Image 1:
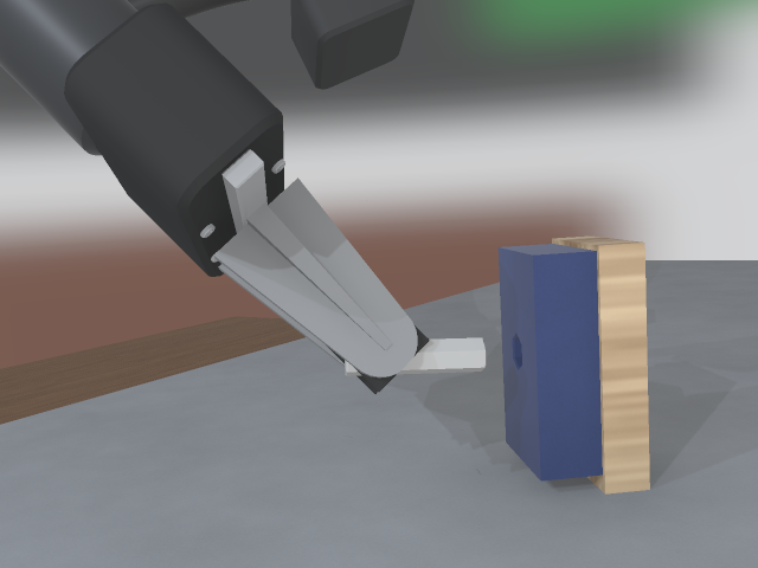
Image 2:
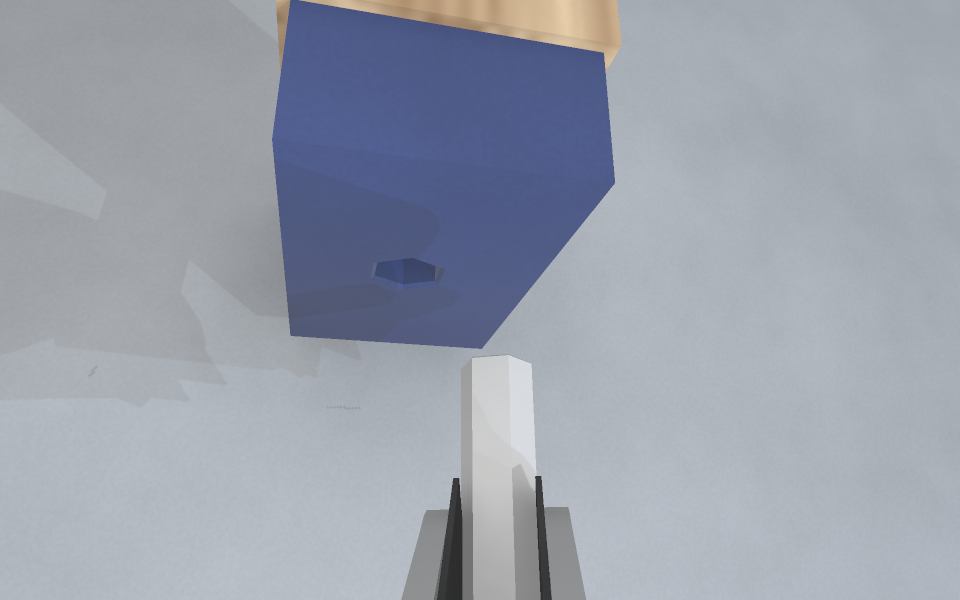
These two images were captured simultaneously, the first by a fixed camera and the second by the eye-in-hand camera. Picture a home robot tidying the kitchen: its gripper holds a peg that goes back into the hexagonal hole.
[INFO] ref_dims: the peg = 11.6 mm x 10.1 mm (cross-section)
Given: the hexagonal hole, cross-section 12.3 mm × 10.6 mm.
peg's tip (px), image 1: x=482, y=354
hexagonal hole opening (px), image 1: x=517, y=351
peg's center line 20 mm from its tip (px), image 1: x=422, y=356
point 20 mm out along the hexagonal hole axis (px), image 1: x=461, y=356
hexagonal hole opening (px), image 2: x=407, y=274
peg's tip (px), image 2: x=495, y=364
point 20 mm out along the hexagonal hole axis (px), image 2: x=402, y=389
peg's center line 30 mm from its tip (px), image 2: x=500, y=563
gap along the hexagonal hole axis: 16 mm
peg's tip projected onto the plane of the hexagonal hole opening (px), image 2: x=494, y=275
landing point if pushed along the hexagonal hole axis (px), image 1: x=529, y=350
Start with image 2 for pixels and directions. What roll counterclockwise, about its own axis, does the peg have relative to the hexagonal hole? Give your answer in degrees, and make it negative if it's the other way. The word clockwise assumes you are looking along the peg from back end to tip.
-5
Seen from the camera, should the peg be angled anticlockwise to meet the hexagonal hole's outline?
Yes
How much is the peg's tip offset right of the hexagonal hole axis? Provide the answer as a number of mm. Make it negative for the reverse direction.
+15
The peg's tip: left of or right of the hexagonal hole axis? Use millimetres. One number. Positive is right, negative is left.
+15
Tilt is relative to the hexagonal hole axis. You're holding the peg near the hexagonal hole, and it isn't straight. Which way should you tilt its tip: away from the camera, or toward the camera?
toward
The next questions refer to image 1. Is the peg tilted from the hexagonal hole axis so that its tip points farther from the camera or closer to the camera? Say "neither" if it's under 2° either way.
neither
